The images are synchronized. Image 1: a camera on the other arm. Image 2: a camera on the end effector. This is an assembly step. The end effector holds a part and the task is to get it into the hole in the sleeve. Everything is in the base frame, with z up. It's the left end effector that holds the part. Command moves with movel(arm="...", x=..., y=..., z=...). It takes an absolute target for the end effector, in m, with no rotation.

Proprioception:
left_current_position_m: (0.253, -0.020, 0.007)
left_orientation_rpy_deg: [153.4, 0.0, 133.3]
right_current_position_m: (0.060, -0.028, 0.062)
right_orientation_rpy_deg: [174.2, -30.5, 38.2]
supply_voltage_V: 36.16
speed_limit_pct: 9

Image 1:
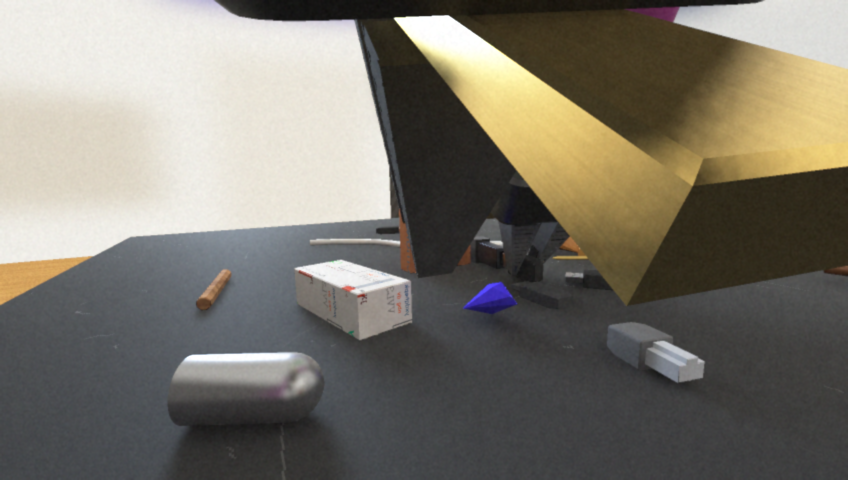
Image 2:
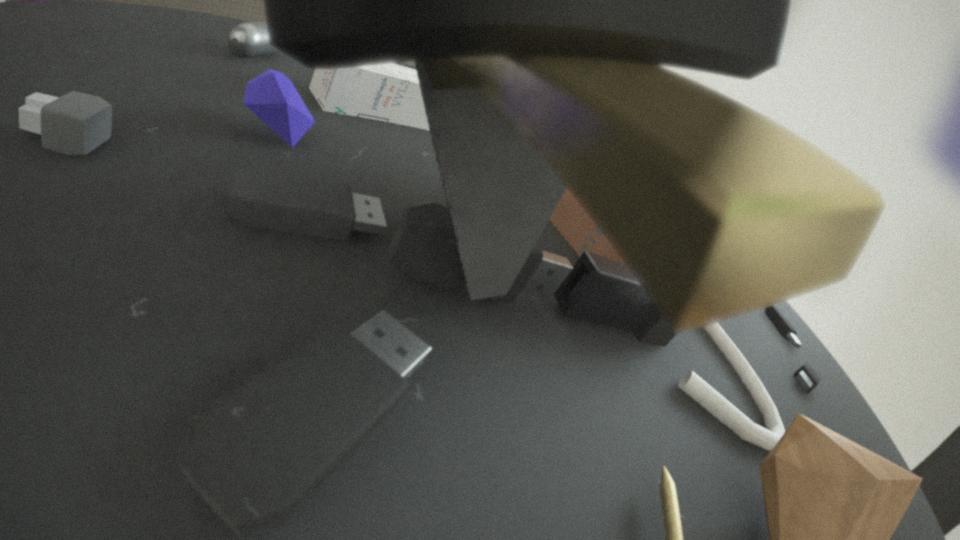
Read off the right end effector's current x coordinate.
0.060
